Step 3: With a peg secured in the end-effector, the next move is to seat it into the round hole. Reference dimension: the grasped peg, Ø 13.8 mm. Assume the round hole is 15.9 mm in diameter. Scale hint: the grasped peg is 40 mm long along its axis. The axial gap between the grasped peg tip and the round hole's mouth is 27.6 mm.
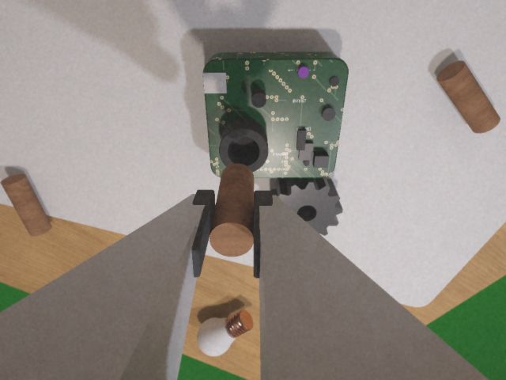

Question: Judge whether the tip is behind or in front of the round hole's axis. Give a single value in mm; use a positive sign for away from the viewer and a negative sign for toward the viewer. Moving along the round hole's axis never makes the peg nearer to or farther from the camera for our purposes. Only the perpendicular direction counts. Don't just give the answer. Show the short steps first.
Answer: Tip at (237, 178), round hole at (243, 151)
Gap along the axis ≈ 27.6 mm
Pushed straight in, it lands at (240, 151)
Its miss has a component of 0.4 px toward the viewer
Scale that way ≈ 1.86 px/mm
Offset = 0.4 / 1.86 = 0.2 mm
Answer: -0.2
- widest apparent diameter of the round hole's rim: 32 px
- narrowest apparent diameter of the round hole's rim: 29 px
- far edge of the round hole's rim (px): (242, 166)
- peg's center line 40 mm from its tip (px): (231, 239)
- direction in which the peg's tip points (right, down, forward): [0.01, -0.52, 0.85]
